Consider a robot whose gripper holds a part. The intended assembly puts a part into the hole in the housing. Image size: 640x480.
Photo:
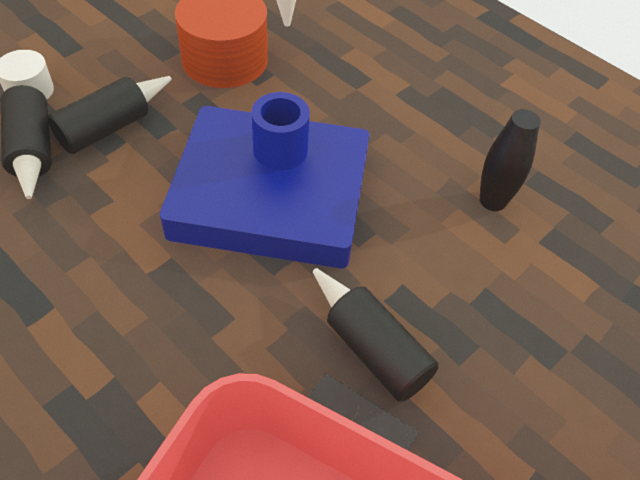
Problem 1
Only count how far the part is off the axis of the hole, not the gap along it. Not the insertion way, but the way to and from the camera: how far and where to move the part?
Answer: 3.3 mm closer to the camera
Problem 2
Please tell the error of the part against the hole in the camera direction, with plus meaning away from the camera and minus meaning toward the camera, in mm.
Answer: +3.3 mm
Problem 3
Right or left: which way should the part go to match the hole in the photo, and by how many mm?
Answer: Left, 2.3 mm
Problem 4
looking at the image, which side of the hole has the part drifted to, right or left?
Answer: right
